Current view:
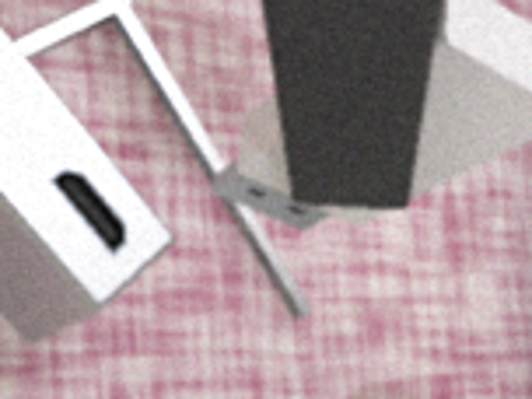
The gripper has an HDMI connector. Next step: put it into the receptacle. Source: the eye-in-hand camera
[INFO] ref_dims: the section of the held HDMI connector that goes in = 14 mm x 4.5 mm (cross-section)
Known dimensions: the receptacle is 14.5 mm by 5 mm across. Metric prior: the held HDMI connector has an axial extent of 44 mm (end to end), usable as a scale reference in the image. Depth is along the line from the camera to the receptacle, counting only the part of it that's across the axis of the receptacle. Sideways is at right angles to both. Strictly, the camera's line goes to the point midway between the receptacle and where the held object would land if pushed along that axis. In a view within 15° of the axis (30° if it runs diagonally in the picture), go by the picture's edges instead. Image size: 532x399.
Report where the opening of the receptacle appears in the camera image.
(93, 208)

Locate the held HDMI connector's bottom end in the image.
(258, 197)

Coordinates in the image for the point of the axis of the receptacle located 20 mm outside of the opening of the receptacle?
(146, 174)

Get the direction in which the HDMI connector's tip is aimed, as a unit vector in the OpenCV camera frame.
[-0.63, 0.28, 0.73]

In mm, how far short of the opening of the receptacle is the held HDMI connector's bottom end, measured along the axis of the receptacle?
40 mm

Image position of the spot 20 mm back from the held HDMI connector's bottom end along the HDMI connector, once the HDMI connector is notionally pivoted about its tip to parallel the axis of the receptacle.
(343, 154)

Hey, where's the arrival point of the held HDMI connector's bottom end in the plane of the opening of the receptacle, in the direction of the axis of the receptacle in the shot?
(133, 260)

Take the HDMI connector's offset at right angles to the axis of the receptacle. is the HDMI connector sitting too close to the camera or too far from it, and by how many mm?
too far from the camera, 1 mm

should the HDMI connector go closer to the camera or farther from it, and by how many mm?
closer to the camera, 1 mm

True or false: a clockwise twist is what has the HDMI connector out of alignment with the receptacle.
False

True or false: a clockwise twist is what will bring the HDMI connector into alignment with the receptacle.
True

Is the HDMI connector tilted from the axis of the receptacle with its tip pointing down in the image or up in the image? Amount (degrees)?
2 degrees down

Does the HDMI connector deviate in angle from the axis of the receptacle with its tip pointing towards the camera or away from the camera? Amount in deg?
10 degrees towards

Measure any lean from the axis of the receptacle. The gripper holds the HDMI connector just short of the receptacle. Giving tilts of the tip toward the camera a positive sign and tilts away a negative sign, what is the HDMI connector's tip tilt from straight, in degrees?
+10°
